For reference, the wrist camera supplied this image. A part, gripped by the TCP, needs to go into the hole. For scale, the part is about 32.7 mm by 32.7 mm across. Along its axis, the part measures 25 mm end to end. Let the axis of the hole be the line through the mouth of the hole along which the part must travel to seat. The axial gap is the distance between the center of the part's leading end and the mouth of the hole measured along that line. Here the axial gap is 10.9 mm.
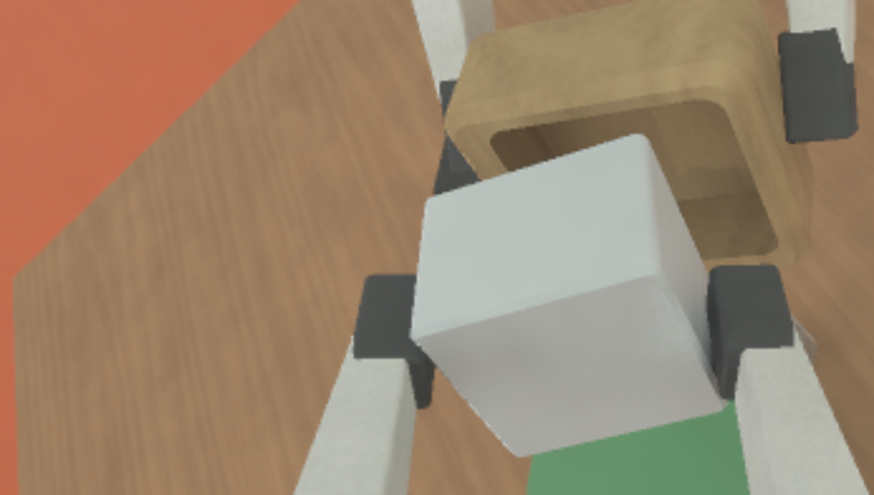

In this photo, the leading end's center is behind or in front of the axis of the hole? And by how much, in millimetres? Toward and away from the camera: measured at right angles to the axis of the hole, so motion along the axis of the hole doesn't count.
in front, 0.9 mm

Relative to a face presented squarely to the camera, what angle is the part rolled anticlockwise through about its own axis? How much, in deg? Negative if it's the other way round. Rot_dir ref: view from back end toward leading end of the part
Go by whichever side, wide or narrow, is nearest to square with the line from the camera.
20

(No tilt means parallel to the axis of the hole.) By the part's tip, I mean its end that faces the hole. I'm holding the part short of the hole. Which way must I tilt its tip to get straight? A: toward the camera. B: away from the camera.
A

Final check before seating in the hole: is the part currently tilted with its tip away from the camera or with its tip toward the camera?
It is tilted with its tip 10° away from the camera.

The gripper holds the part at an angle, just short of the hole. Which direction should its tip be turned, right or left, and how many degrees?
Right, 11 degrees

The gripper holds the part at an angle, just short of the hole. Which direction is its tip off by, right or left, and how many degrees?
Left, 11 degrees

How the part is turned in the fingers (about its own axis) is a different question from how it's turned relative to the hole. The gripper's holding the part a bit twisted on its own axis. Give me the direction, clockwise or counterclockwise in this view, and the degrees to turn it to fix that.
Clockwise, 21°

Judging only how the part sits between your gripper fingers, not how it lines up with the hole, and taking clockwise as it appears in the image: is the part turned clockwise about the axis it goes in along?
No
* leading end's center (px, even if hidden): x=573, y=239
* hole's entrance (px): x=638, y=195
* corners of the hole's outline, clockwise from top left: x=481, y=133, x=719, y=95, x=783, y=253, x=577, y=271
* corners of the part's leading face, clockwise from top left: x=429, y=198, x=639, y=132, x=703, y=275, x=519, y=324
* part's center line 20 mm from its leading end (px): x=577, y=348
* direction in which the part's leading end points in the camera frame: [-0.03, -0.74, 0.67]
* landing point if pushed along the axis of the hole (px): x=586, y=182
